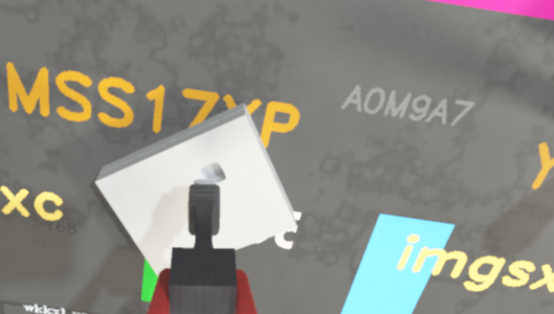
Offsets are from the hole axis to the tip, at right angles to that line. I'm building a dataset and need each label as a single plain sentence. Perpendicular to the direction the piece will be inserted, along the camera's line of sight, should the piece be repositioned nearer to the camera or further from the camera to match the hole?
It should be repositioned further from the camera.
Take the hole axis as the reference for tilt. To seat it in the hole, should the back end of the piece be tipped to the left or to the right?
left
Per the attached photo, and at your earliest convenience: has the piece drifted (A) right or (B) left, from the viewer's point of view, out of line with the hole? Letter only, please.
B
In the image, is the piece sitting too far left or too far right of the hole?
Left
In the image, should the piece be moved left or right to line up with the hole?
Right
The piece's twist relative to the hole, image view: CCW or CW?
CW
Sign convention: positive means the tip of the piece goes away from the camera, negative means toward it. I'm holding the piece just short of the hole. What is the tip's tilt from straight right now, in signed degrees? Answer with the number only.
-9
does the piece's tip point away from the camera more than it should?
no
